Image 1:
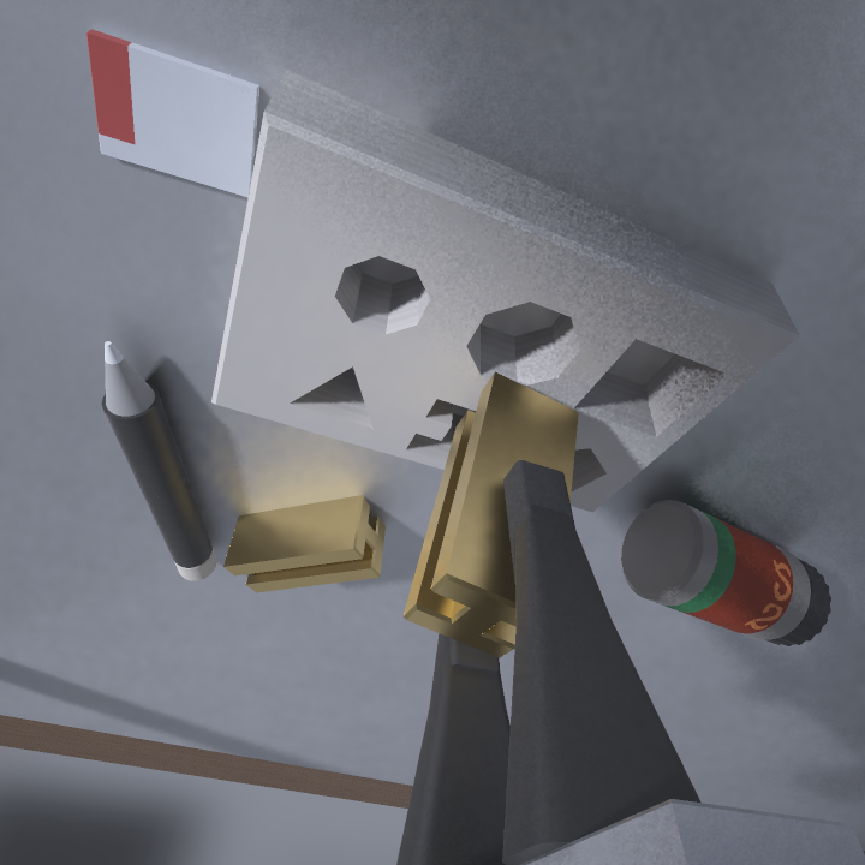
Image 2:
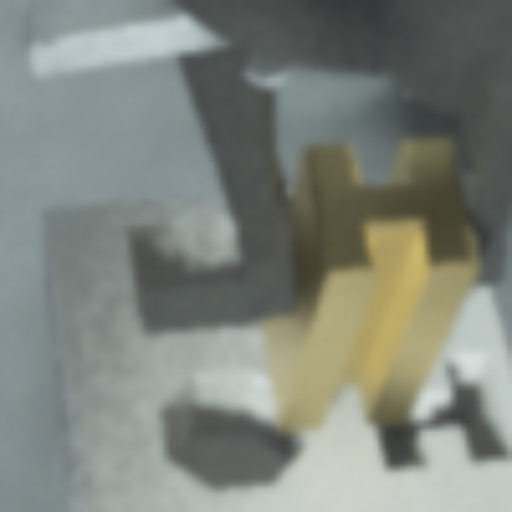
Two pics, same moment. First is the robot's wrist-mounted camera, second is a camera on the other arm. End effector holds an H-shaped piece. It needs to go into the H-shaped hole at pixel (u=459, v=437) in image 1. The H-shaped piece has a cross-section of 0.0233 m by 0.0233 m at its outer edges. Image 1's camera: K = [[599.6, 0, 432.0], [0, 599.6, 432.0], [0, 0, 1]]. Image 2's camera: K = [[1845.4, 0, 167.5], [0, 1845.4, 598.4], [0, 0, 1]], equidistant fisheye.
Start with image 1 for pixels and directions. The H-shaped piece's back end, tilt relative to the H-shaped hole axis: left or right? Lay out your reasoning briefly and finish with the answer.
Leading end at [515, 417]
50 mm back along its center line: [482, 589]
If it were straight, that would be at [524, 599]
The difference has a component of 42.7 px left
At about 4.92 px/mm, that's 42.7 / 4.92 = 8.7 mm
Its back end leans asin(8.7 / 50) = 10° that way, so its leading end points right
So: left

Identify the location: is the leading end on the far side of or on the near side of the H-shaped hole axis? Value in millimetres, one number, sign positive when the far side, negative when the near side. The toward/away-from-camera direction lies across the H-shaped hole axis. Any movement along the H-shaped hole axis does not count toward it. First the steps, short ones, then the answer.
Image 1: leading end at [515, 417], H-shaped hole at [459, 437]
Image 2: leading end at [332, 370], H-shaped hole at [436, 410]
Let g be the gap along the axis, d the offset away from image 1's camera, and s the offset to the right in image 1
s ≈ 15.0 mm
In image 1 it looks -5.5 mm out along the axis: 0.77 g + 0.64 d - 0.04 s = -5.5
In image 2 it looks -19.5 mm across the axis (right is positive): 0.64 d - 0.77 s = -19.5
Solving: g = 4.0 mm, d = -12.4 mm
So: -12.4

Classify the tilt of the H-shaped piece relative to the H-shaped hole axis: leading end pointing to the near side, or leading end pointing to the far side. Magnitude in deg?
far side, 3°
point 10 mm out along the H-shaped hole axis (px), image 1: [458, 465]
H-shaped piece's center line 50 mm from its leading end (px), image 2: [383, 227]
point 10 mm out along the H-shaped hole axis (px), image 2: [444, 377]
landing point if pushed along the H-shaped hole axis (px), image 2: [330, 383]
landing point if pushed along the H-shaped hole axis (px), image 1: [514, 406]

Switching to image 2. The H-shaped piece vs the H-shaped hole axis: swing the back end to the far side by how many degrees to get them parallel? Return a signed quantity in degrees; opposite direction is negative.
+9
